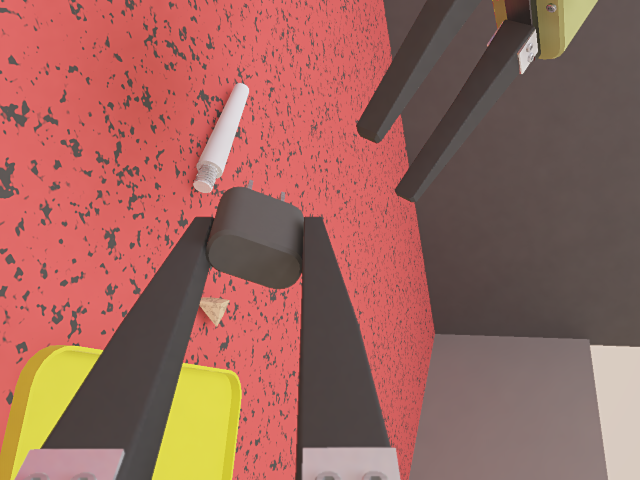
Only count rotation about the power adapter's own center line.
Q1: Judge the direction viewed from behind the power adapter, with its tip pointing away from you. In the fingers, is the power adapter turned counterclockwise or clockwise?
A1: clockwise
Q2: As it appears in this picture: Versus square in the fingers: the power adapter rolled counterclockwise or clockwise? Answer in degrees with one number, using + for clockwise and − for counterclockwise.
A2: 23.3
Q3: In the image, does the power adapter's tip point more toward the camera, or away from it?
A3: away
